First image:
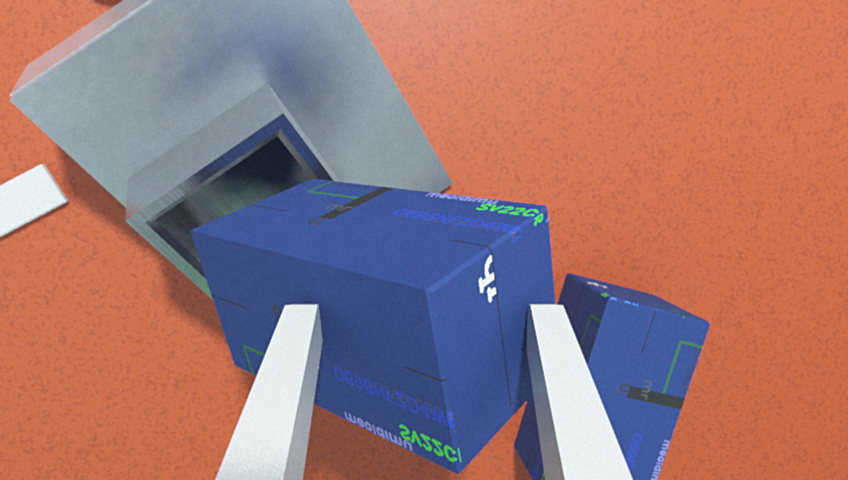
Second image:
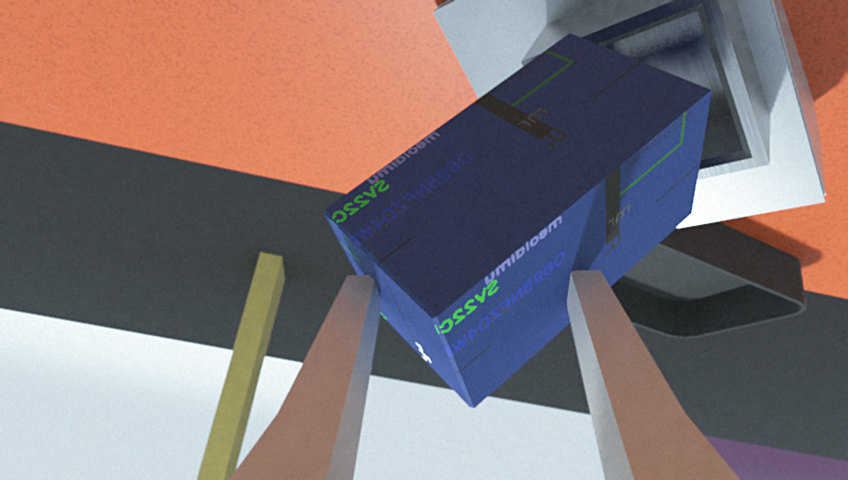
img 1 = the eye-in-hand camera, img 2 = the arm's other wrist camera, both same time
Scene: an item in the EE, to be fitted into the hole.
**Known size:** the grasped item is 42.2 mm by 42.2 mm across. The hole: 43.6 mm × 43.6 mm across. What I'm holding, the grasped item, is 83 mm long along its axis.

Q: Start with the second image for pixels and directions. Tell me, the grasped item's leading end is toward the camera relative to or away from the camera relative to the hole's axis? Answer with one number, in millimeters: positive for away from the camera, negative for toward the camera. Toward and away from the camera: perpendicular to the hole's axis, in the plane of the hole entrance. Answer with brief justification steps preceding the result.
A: The second image: leading end at x=633, y=123, hole at x=641, y=111
The first image: leading end at x=273, y=268, hole at x=262, y=230
Let g be the gap along the axis, d the offset away from the second image's camera, and s the offset to the right in the second image
s ≈ -0.9 mm
In the second image it looks 3.4 mm out along the axis: 0.48 g + 0.88 d = 3.4
In the first image it looks 11.8 mm out along the axis: 0.51 g - 0.84 d - 0.19 s = 11.8
Solving: g = 15.4 mm, d = -4.5 mm
=> -4.5
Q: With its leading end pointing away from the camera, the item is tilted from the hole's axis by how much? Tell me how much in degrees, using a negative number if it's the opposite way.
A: -18
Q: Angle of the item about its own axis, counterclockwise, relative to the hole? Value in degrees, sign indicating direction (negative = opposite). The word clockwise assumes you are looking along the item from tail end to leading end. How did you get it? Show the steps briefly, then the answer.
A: Across its leading end, its midline runs from x=577, y=95 to x=700, y=155
Matched to the hole, that would run from x=583, y=122 to x=696, y=124
So it's rolled about 26° clockwise
=> -26
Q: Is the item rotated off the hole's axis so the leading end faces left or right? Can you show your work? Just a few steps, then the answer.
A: Leading end at x=633, y=123
50 mm back along its center line: x=499, y=231
If it were straight, that would be at x=596, y=237
The difference has a component of 99.2 px left
At about 4.35 px/mm, that's 99.2 / 4.35 = 22.8 mm
Its tail end leans asin(22.8 / 50) = 27° that way, so its leading end points right
=> right
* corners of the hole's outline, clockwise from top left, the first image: x=155, y=222, x=278, y=138, x=354, y=236, x=247, y=310
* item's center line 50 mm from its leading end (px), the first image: x=395, y=302
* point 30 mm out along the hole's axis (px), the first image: x=278, y=283
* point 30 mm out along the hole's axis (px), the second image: x=623, y=166
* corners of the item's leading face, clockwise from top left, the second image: x=574, y=34, x=710, y=89, x=691, y=208, x=579, y=147
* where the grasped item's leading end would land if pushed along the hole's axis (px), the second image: x=642, y=97
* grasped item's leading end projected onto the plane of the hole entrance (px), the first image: x=265, y=242
